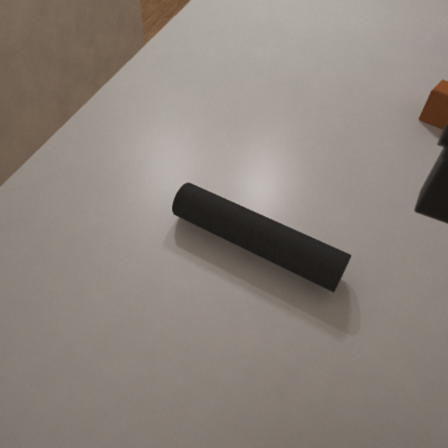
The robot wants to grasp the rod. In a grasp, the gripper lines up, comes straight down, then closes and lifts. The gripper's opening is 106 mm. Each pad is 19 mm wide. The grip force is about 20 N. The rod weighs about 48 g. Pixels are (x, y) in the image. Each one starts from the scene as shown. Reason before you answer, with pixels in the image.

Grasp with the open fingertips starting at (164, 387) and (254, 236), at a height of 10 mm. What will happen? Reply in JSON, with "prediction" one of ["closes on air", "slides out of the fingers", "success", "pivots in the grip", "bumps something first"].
Way in: a finger hits the rod at (244, 214).
Answer: {"prediction": "bumps something first"}

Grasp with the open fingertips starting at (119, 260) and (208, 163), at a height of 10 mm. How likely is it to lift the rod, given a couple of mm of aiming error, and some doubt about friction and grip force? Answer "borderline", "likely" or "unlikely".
Way in: clear.
The fingers overlap it by 14 mm from their tips.
Width at the pads: 24 mm
Once gripped, the pads press on it head-on.
Weight: about 48 g
Center of mass: (256, 233), 56 mm horizontally from the middle of where it's gripped
The pads can hold that.
Answer: likely

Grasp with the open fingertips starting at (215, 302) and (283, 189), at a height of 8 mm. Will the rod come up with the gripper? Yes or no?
Way in: clear.
The fingers overlap it by 17 mm from their tips.
Width at the pads: 25 mm
Once gripped, the pads press on it head-on.
Weight: about 48 g
Center of mass: (256, 233), 2 mm horizontally from the middle of where it's gripped
The pads can hold that.
Answer: Yes

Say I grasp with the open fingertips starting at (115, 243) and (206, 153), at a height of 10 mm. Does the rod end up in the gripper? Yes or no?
Way in: clear.
Between the pads: nothing. They close 5 mm to the side of it.
Answer: No

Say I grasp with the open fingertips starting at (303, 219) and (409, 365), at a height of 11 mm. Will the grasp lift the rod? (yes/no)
Way in: clear.
The fingers overlap it by 14 mm from their tips.
They only catch its edge, so the first finger pushes it aside.
Answer: no
